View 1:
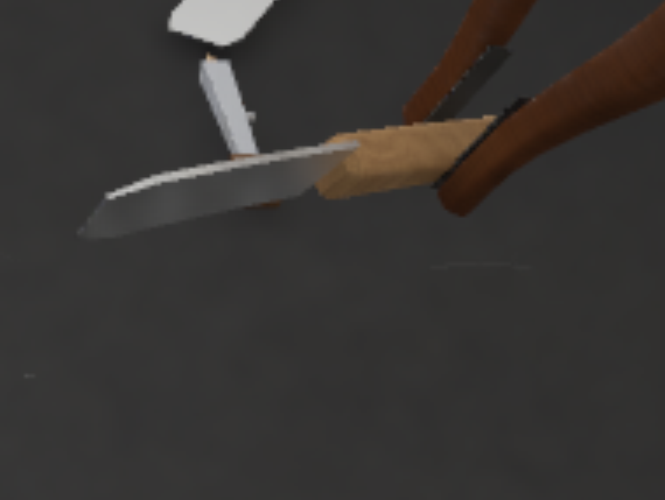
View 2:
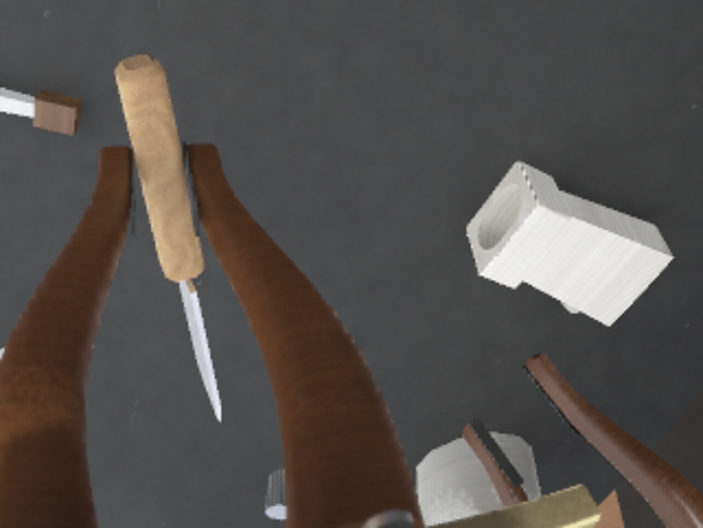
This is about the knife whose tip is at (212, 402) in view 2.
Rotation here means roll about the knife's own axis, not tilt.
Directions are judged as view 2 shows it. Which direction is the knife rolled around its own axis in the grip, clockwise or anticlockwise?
Anticlockwise
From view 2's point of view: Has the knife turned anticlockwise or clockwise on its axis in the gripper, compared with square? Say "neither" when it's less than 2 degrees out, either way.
Anticlockwise
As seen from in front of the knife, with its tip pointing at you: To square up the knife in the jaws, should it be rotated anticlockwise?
Yes
